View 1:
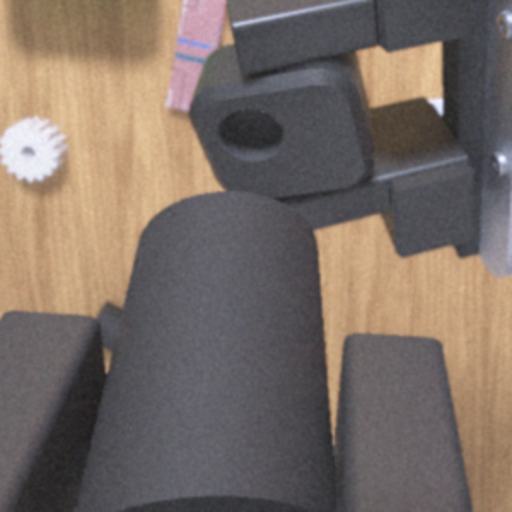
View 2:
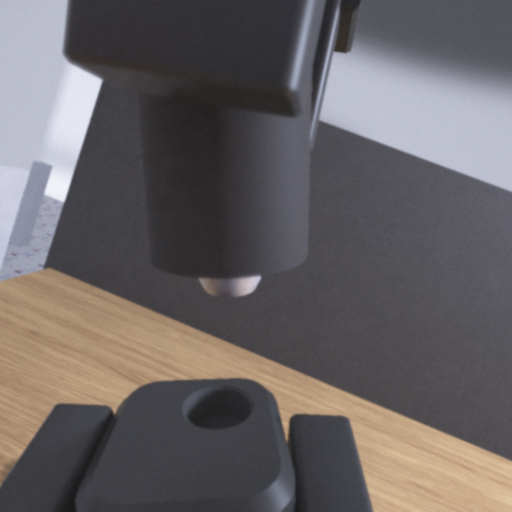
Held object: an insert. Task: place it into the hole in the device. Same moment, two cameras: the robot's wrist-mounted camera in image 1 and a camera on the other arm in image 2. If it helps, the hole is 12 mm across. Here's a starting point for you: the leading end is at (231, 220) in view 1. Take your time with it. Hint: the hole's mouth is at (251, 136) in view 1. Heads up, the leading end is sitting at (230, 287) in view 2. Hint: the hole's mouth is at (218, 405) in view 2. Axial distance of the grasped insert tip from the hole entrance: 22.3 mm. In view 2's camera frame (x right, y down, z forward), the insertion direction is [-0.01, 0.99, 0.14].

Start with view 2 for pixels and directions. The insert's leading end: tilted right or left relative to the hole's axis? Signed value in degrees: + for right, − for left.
2

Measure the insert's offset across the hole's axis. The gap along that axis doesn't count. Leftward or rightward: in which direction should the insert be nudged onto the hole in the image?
Leftward

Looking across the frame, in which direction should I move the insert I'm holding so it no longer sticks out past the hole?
To the left.

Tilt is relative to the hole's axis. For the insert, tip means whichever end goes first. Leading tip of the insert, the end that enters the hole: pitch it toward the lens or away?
Toward the lens

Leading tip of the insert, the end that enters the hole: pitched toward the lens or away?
Away

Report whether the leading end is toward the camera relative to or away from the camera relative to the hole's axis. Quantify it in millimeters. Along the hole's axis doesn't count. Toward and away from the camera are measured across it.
toward, 0.4 mm

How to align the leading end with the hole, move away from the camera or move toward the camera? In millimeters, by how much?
away, 0.4 mm
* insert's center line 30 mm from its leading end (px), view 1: (216, 429)
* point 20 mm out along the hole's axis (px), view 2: (218, 299)
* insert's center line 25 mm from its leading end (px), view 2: (226, 138)
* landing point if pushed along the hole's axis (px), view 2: (230, 405)
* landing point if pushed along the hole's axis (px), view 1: (249, 127)

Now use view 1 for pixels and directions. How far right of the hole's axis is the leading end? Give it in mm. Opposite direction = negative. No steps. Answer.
-0.5

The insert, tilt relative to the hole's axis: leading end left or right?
left

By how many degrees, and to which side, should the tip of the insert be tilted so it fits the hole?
5° to the right
